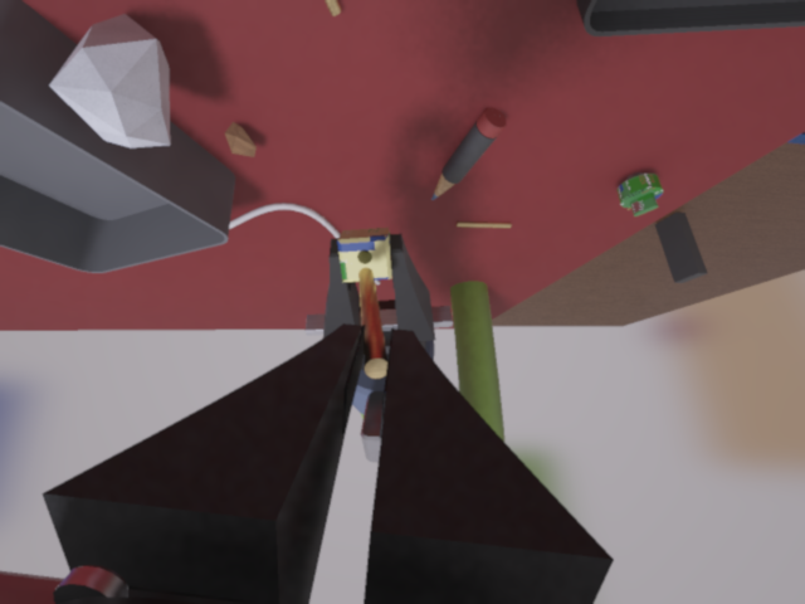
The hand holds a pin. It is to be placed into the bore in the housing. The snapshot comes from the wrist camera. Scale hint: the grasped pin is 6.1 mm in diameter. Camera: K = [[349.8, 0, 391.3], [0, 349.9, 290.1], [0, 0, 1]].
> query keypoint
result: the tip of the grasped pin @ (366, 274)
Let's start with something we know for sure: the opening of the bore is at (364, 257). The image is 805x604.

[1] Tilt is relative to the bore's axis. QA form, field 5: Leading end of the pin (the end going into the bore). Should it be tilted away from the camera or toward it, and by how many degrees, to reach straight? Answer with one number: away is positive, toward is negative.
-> 2°
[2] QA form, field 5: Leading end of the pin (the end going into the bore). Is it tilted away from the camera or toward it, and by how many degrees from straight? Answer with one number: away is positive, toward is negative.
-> -2°
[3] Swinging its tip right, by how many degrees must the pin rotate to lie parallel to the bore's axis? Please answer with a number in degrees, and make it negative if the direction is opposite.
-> 7
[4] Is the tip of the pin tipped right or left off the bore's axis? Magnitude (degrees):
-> left, 7°
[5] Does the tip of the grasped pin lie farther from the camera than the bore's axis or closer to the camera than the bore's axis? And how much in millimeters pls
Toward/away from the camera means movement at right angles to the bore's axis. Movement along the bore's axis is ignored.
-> farther, 4 mm
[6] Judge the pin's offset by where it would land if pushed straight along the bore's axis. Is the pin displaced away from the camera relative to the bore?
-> Yes
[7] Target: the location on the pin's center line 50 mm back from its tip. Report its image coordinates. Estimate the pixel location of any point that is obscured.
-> (373, 342)
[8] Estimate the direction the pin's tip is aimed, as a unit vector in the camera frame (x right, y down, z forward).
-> [-0.11, -0.42, 0.90]
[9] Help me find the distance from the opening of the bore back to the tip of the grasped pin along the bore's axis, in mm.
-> 11 mm
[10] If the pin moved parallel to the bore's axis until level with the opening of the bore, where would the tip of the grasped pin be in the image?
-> (367, 266)
